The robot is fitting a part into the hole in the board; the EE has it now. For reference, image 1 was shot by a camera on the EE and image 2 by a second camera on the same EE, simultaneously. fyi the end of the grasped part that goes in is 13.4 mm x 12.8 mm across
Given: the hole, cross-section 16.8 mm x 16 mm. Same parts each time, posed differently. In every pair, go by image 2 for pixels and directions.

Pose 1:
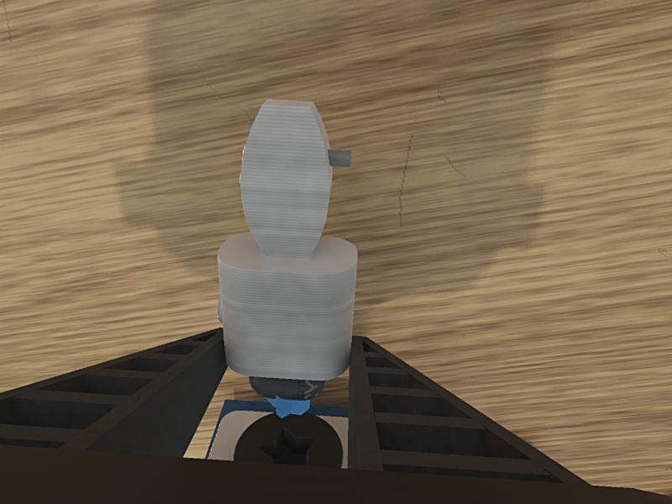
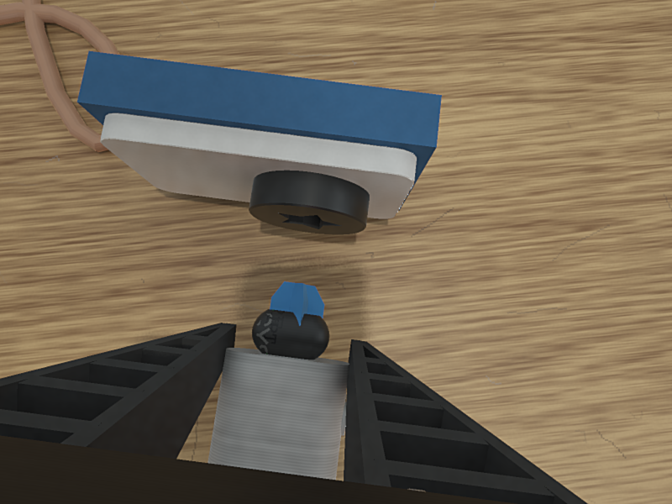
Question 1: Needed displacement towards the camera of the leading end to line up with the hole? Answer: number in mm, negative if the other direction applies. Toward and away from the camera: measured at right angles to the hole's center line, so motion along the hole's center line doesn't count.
0
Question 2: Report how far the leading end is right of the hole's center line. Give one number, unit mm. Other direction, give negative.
0
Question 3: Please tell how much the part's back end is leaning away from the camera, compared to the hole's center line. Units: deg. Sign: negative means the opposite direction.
0.0
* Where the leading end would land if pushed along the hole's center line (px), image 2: [307, 221]

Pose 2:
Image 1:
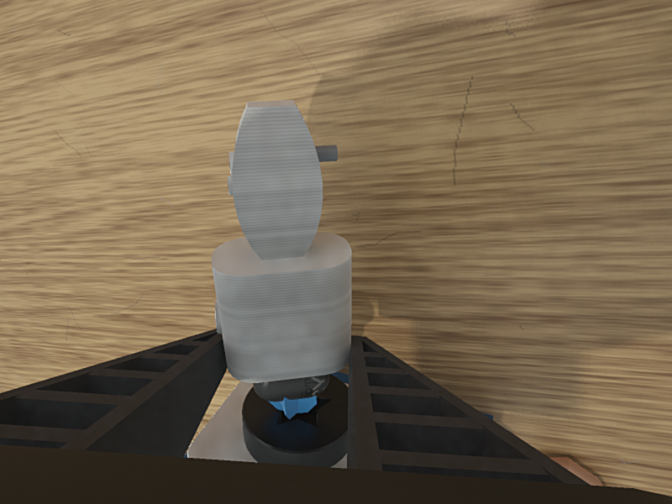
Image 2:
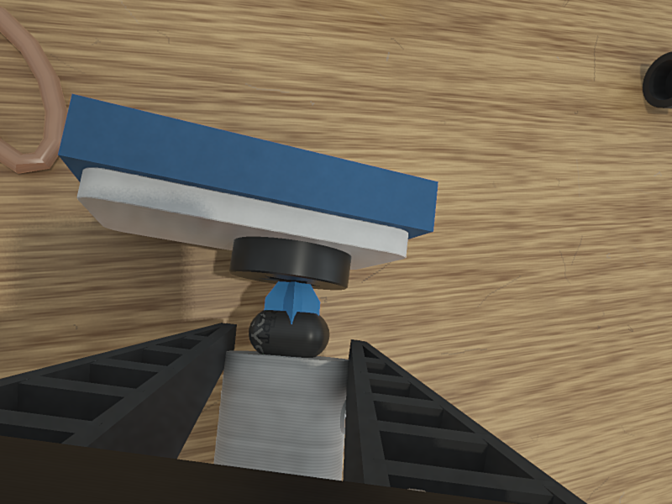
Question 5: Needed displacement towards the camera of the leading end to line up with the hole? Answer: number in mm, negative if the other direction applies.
-1
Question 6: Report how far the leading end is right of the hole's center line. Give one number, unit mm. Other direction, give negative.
+1
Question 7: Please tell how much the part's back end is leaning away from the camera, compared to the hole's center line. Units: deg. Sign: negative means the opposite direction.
-0.9
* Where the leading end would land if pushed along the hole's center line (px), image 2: [294, 281]

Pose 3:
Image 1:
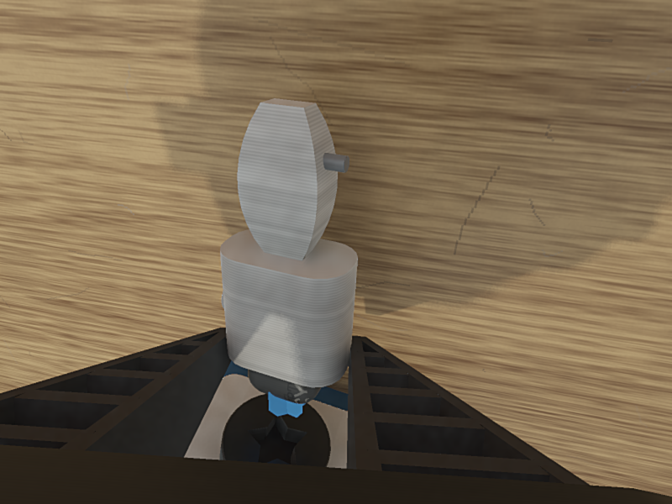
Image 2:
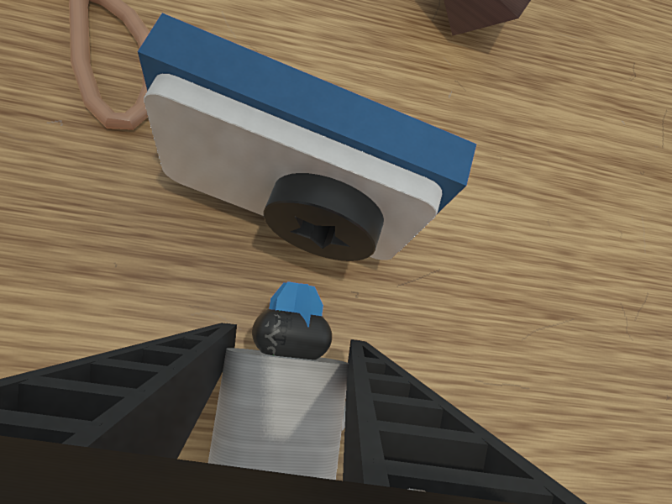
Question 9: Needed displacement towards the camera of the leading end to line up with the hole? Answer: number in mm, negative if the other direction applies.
+3
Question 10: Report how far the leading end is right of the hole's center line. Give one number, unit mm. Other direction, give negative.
0
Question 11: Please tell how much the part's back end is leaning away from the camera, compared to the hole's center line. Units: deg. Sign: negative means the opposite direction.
+11.9
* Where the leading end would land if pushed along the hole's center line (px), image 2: [315, 237]

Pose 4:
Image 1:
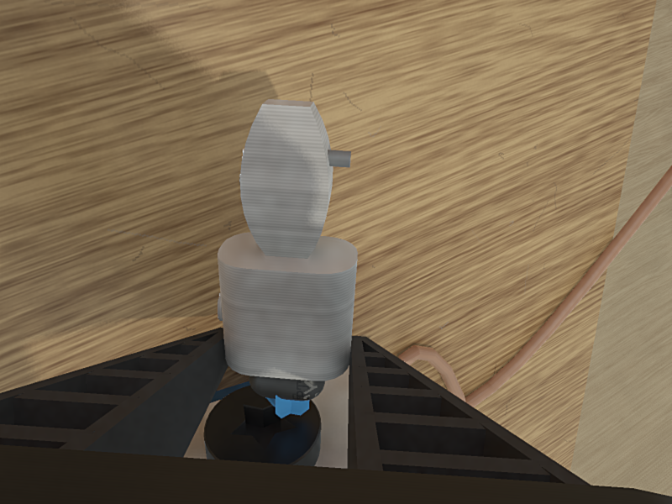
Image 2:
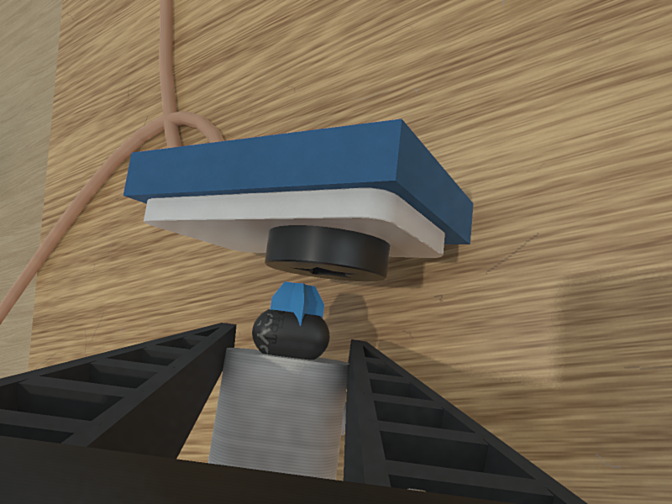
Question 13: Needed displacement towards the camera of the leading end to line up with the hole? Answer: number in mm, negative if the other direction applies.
+3
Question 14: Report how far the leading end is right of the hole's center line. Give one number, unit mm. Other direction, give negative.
-6
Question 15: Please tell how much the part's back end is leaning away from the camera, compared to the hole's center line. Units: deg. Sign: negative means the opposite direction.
+0.1
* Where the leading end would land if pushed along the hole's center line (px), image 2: [300, 270]

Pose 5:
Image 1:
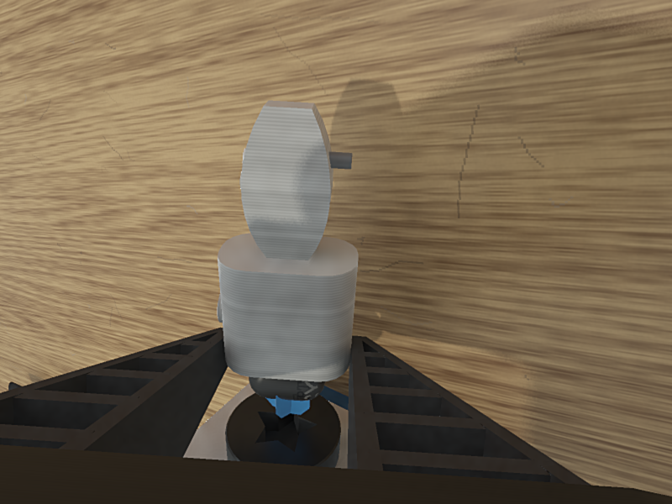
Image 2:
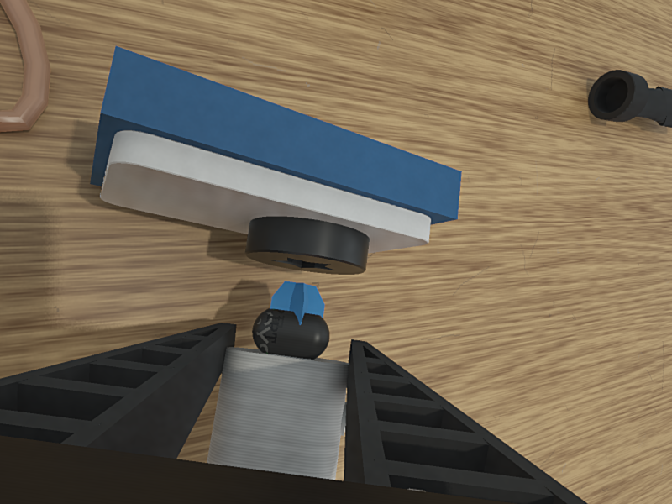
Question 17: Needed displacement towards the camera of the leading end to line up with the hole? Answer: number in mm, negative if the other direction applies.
+2
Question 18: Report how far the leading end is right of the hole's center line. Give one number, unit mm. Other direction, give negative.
-1
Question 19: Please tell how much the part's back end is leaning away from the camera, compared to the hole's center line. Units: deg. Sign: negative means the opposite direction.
-0.5
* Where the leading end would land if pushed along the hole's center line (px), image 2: [302, 265]
